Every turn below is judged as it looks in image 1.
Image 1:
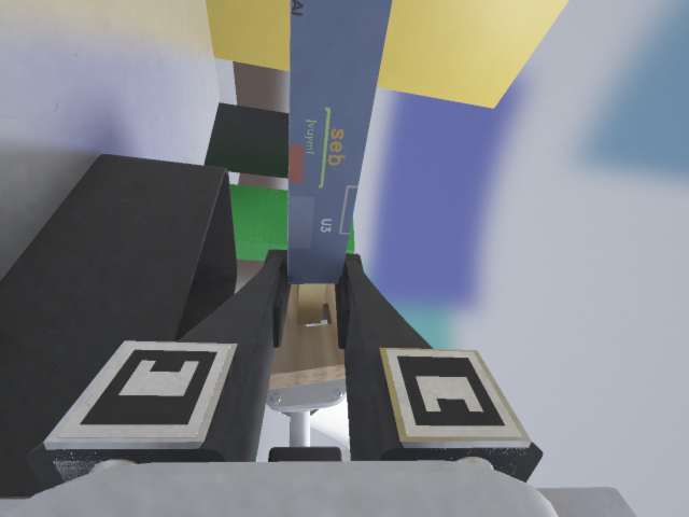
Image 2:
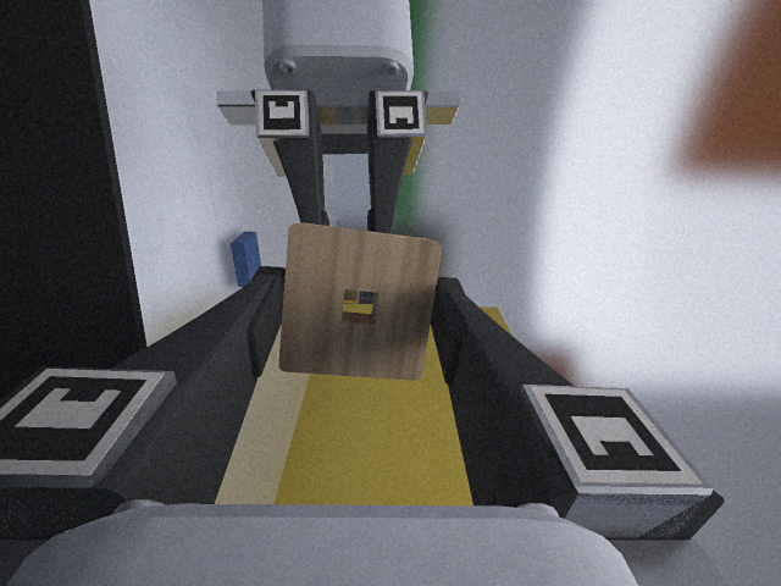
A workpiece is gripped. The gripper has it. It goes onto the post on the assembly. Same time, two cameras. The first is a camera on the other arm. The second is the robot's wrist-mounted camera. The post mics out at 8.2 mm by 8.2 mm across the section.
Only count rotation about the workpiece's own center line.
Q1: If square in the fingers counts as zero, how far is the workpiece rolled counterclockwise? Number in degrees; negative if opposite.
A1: 3
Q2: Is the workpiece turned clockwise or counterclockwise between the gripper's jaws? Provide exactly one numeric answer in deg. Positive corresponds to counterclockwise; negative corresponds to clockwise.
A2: 3
